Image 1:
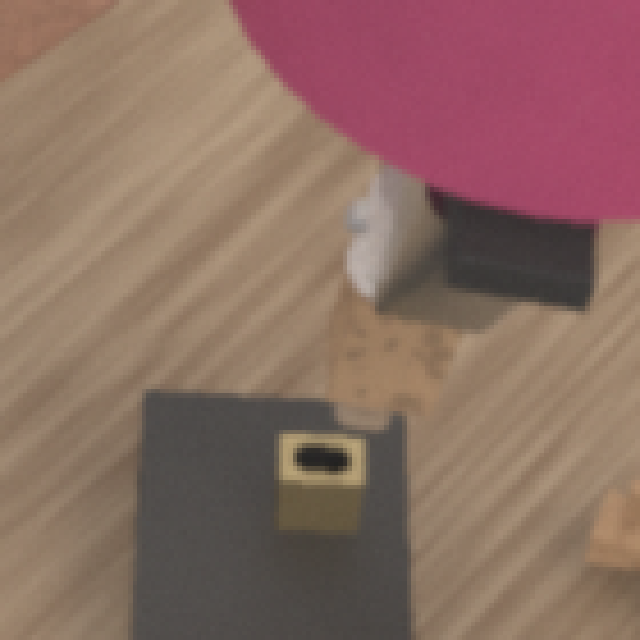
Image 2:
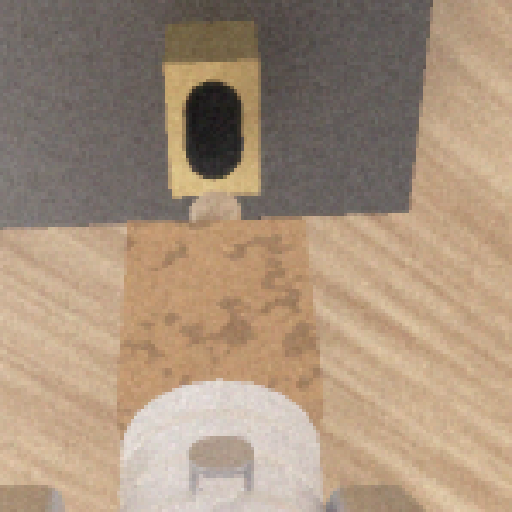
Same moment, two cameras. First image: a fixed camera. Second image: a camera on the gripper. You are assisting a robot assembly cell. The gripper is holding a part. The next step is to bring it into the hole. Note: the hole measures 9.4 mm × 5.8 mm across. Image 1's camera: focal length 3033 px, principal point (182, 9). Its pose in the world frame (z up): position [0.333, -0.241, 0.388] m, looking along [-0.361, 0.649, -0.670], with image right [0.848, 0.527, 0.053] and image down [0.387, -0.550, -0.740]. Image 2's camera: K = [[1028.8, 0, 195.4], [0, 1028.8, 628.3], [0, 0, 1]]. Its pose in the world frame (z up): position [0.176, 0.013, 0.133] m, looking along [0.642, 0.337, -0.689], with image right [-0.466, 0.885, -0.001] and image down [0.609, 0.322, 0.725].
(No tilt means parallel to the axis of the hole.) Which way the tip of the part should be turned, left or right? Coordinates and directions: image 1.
It should be turned to the right.

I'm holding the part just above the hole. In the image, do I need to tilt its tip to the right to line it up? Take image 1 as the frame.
Yes

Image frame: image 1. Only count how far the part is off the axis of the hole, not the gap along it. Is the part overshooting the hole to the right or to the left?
right

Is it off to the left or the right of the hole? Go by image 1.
right

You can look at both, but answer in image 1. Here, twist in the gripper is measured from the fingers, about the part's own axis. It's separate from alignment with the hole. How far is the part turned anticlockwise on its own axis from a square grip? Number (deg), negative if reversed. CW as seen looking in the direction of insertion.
2
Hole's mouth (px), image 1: (322, 459)
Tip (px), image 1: (361, 417)
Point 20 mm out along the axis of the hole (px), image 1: (333, 372)
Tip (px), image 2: (215, 228)
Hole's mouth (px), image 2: (213, 131)
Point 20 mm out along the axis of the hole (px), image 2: (215, 224)
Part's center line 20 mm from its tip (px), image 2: (218, 368)
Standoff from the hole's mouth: 10.2 mm
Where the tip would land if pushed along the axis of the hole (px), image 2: (214, 182)
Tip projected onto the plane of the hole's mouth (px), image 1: (354, 461)
